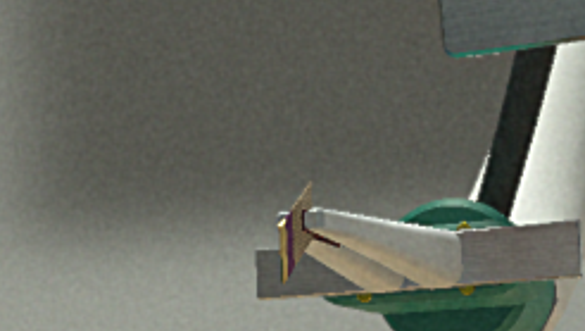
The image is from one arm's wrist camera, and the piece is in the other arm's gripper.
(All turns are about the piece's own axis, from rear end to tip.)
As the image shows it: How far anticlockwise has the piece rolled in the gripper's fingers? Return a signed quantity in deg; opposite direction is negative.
-10
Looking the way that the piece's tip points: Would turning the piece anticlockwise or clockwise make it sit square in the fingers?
clockwise
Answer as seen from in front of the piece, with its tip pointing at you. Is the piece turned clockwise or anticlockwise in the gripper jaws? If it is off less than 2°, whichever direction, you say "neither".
clockwise
